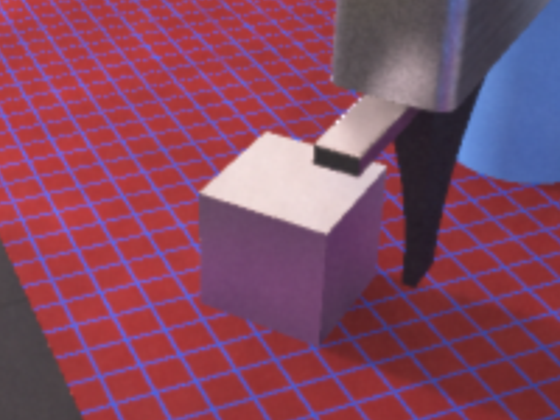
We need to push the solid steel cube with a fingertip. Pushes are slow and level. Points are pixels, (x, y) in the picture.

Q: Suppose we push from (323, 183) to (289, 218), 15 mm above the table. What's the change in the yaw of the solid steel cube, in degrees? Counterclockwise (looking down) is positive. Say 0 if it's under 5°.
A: 11
